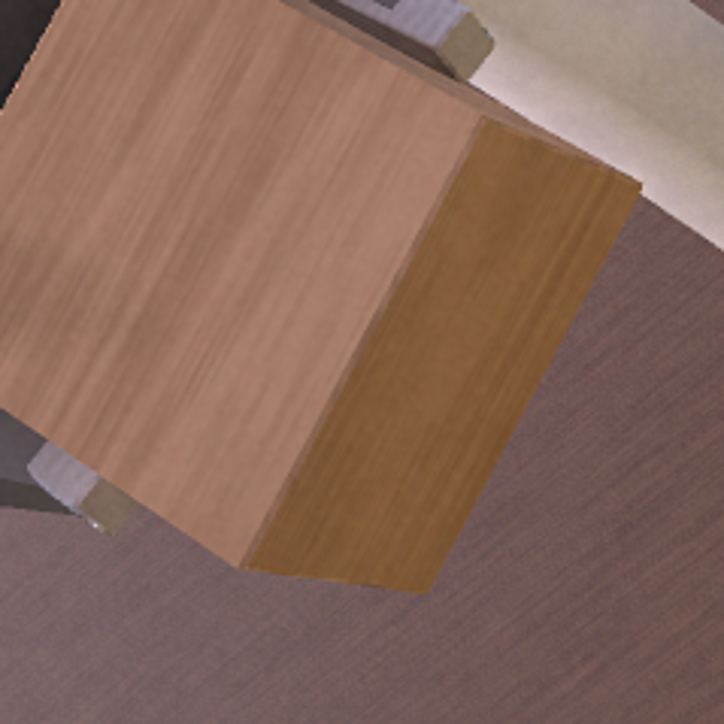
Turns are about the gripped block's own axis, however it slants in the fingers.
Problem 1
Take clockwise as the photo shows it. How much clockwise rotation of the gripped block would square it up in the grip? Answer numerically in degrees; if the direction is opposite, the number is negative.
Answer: 17
